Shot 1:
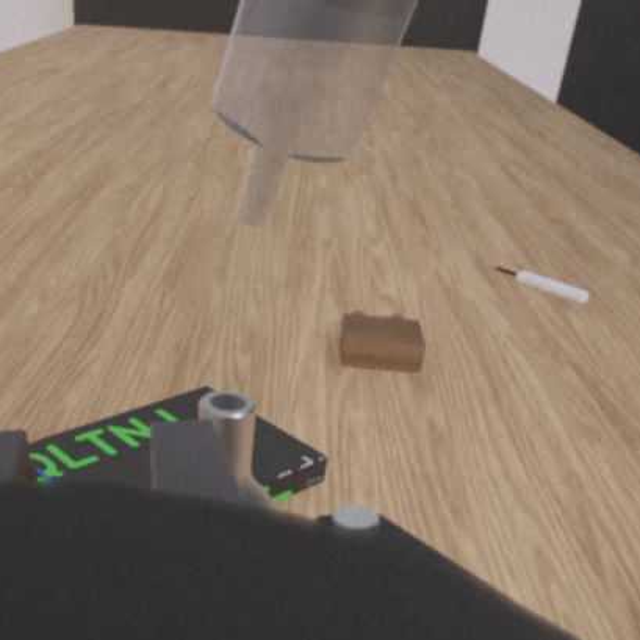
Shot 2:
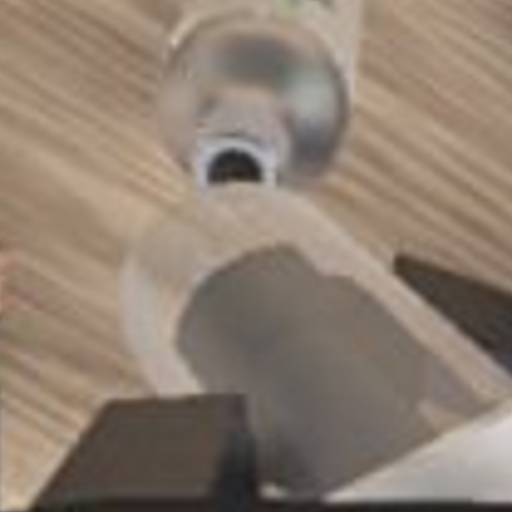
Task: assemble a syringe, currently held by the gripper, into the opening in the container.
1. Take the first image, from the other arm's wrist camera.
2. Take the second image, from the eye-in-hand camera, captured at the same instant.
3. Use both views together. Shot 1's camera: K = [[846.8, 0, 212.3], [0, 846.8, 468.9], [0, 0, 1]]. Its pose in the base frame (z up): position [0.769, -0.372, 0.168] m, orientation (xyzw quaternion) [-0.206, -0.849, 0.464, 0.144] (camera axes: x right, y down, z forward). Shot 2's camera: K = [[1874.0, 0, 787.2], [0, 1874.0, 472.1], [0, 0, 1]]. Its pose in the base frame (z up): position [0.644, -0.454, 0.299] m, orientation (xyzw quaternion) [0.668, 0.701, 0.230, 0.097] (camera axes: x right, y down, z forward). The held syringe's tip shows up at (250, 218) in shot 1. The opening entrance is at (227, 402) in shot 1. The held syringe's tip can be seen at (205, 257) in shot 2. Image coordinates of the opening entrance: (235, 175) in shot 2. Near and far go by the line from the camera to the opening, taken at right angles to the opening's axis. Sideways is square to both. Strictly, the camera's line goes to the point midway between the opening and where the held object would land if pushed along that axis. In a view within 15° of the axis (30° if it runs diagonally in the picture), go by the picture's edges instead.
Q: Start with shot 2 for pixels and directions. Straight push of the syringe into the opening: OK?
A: Not yet. Tilt the syringe's rear end 15° left and 11° away from the camera, pivoting on its tip. Shift the syringe 1 mm right and 2 mm away from the camera. Then guide it straight in.
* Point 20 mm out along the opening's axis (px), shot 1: (236, 278)
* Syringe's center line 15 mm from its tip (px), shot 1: (287, 114)
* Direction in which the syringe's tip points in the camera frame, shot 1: [-0.28, 0.68, 0.67]
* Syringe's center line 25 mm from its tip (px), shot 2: (272, 335)
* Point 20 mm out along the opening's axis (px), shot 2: (216, 242)
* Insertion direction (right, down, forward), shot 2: [-0.17, -0.45, 0.88]
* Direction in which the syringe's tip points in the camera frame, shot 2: [-0.46, -0.34, 0.82]
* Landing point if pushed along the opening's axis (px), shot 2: (233, 160)
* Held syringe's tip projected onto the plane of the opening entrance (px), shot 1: (236, 400)
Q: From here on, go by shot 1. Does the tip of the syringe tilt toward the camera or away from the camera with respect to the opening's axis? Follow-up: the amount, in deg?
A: 12° away
